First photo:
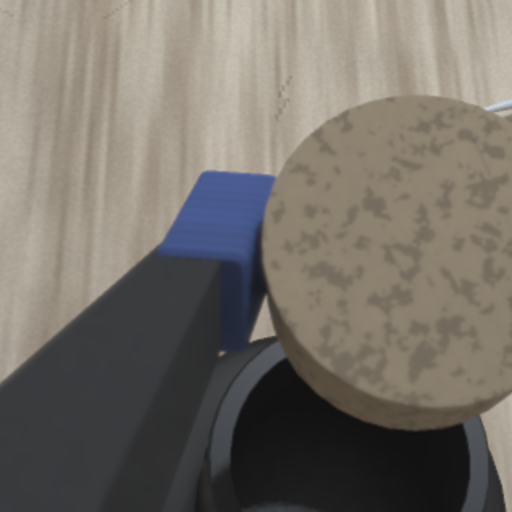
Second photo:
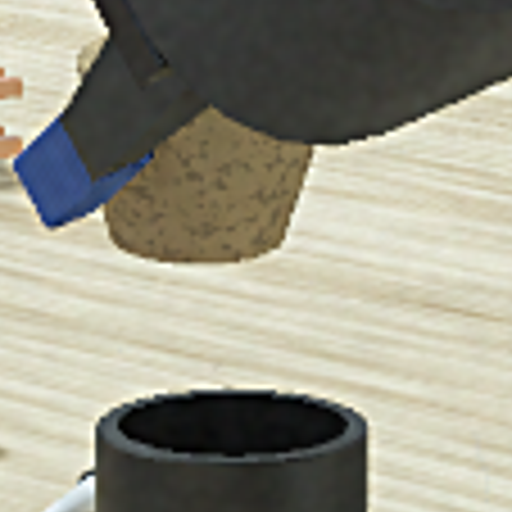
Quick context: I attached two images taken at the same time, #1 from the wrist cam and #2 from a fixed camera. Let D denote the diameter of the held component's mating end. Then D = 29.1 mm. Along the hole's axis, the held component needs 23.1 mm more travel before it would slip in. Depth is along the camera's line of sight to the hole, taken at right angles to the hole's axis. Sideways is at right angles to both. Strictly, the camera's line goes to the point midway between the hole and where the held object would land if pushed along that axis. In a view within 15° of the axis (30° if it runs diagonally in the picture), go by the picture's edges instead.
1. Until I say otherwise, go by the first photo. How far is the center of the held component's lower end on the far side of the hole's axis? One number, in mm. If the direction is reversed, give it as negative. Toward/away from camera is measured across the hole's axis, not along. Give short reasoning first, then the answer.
The first photo: bottom at (396, 321), hole at (352, 455)
The second photo: bottom at (197, 235), hole at (232, 424)
Let g be the gap along the axis, d the offset away from the first photo's camera, and s the offset to the right in the first photo
s ≈ -2.7 mm
In the first photo it looks 14.3 mm out along the axis: 0.34 g + 0.94 d + 0.02 s = 14.3
In the second photo it looks 23.9 mm out along the axis: 0.96 g + 0.26 d + 0.08 s = 23.9
Solving: g = 23.3 mm, d = 6.9 mm
=> 6.9
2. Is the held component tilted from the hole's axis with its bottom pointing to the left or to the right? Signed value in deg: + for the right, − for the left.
1
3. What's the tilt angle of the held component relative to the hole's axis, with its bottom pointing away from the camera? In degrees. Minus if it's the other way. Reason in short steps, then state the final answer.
If it were straight, the held component would be seen about 26° from end-on
It's seen about 20° from end-on
Its back end leans 26 - 20 = 6° nearer to the camera, so its bottom points further from the camera
=> 6
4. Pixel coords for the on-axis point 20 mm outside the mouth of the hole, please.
(384, 397)
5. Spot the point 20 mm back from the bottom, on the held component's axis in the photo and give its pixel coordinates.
(424, 253)
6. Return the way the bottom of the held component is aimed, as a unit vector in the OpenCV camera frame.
[-0.16, 0.50, 0.85]
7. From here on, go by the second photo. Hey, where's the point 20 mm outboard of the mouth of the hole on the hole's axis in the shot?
(233, 270)
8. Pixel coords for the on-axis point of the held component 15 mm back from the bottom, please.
(199, 121)
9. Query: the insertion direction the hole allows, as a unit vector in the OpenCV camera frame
[0.02, 0.93, 0.36]
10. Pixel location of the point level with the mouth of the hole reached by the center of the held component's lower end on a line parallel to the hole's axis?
(195, 411)
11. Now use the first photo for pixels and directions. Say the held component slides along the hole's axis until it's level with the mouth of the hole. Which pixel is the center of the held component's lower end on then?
(359, 395)
